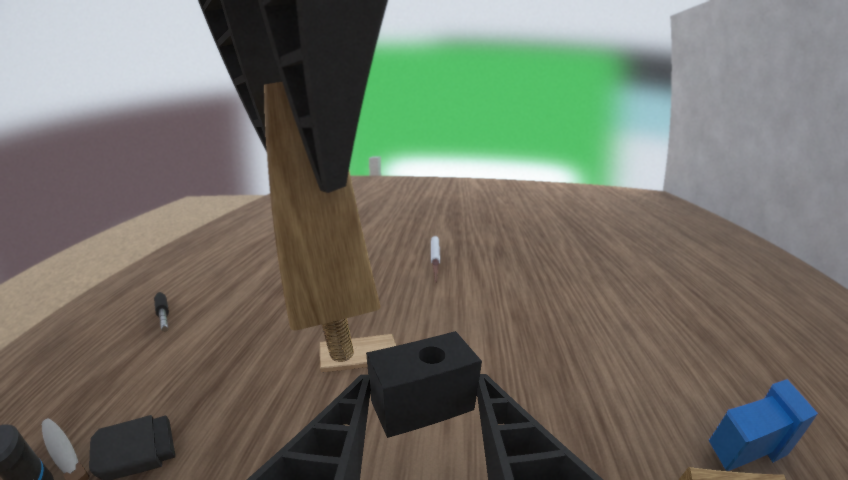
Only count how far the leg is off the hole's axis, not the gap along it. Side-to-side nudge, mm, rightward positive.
28.1 mm

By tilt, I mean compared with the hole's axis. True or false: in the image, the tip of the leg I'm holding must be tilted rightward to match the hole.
False

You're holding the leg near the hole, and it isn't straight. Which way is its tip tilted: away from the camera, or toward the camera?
away
